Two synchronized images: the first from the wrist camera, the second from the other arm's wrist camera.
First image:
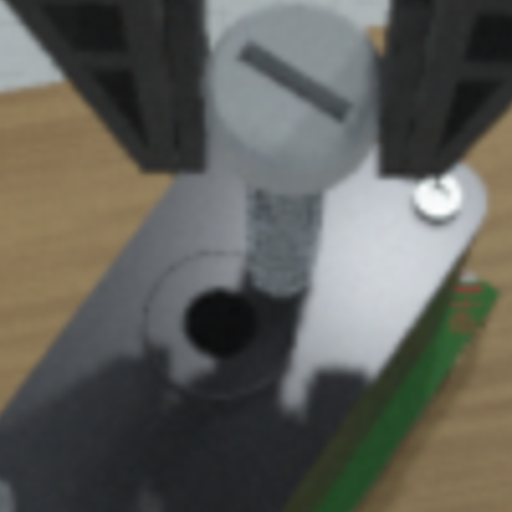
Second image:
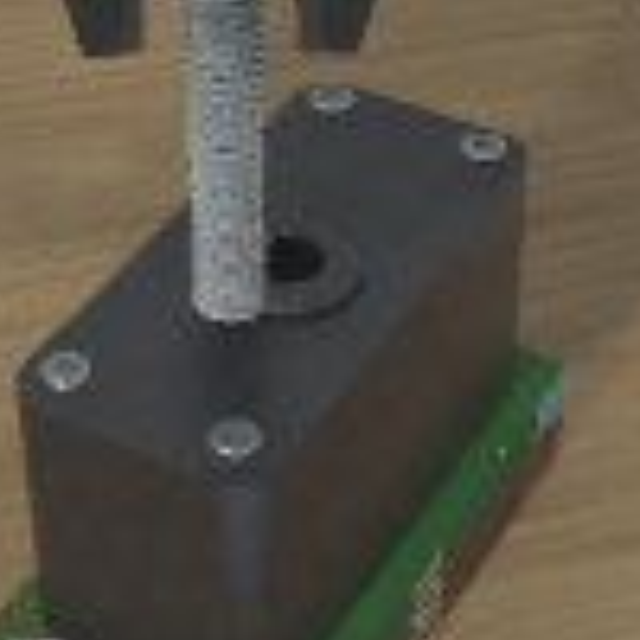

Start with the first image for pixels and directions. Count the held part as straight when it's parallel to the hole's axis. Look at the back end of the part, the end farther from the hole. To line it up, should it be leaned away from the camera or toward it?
Away
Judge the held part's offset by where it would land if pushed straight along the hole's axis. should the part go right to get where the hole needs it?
no
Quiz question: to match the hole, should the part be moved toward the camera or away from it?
Toward it
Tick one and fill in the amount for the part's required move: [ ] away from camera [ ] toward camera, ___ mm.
Toward camera, 7 mm
